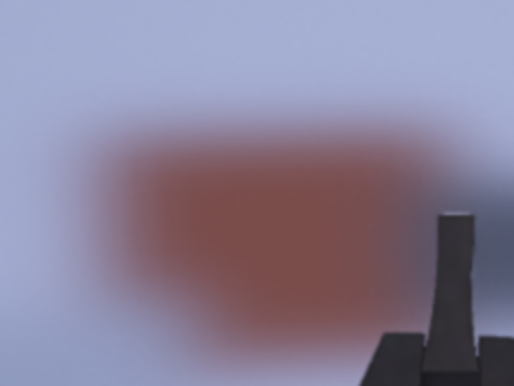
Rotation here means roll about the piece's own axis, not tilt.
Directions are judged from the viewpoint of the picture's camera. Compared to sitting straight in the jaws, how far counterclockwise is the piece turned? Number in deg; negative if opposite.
2
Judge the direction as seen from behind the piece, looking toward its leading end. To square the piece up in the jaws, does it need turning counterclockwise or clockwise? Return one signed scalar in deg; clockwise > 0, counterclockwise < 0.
2
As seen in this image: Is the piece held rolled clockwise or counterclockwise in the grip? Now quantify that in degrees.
2° counterclockwise
